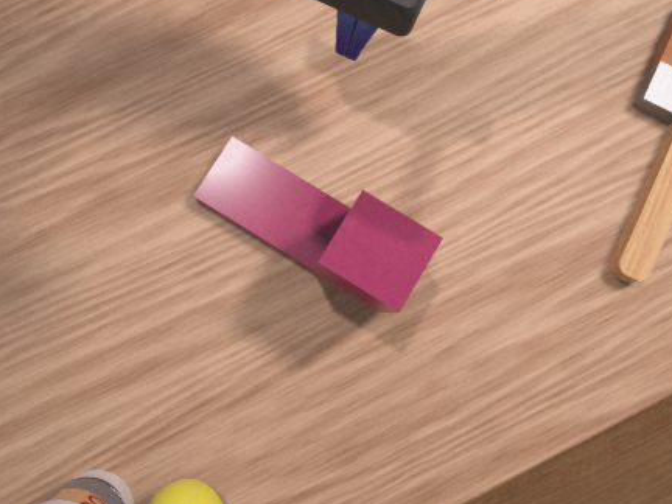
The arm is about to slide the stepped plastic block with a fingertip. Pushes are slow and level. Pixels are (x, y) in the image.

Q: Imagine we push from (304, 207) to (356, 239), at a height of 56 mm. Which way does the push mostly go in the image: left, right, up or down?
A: right

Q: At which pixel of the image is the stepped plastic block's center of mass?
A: (349, 244)

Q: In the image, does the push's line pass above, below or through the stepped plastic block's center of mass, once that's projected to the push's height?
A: Through it

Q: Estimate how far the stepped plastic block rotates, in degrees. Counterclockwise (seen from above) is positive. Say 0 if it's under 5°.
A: 0
